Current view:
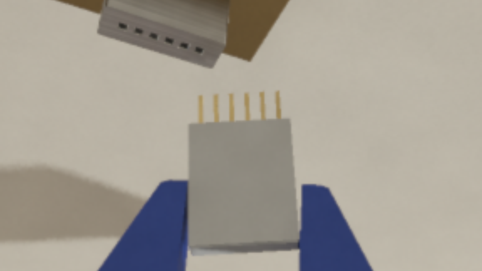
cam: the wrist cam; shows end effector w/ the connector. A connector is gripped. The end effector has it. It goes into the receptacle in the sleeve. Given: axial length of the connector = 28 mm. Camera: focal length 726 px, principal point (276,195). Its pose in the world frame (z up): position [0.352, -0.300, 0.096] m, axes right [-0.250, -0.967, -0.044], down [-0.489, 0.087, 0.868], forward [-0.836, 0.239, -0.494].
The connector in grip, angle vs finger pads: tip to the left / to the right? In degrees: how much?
left, 6 degrees

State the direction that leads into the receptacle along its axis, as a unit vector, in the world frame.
[0.00, 0.00, -1.00]

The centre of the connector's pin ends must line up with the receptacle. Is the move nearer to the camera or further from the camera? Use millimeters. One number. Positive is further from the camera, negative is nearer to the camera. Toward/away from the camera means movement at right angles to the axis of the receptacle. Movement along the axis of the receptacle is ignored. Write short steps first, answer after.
Tip at (238,94), receptacle at (161,39)
Gap along the axis ≈ 5.1 mm
Pushed straight in, it lands at (241,70)
Its miss has a component of 19.5 px further from the camera
Scale that way ≈ 3.96 px/mm
Offset = 19.5 / 3.96 = 4.9 mm
Final answer: -4.9

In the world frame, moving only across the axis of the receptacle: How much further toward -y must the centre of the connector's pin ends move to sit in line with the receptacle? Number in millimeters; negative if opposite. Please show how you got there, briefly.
Move to the right ≈ -13.5 mm, along [-0.41, -0.91, 0.00]
Move further from the camera ≈ -4.9 mm, along [-0.91, 0.41, 0.00]
y: -13.5 × -0.91 + -4.9 × 0.41 = 10.3 mm
Final answer: -10.3

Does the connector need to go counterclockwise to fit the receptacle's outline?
No

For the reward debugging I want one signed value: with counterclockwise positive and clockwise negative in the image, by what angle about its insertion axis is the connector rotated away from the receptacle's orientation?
25°

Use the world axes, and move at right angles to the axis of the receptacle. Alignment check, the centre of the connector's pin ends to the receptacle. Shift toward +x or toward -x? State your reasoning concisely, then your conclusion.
Move to the right ≈ -13.5 mm, along [-0.41, -0.91, 0.00]
Move further from the camera ≈ -4.9 mm, along [-0.91, 0.41, 0.00]
x: -13.5 × -0.41 + -4.9 × -0.91 = 10.0 mm
Final answer: +x

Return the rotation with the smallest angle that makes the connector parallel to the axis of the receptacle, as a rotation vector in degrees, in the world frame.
[-5, 4, 0]
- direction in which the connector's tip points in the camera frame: [-0.06, -0.89, 0.46]
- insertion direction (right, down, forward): [0.04, -0.87, 0.49]
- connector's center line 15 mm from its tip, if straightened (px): (232,171)
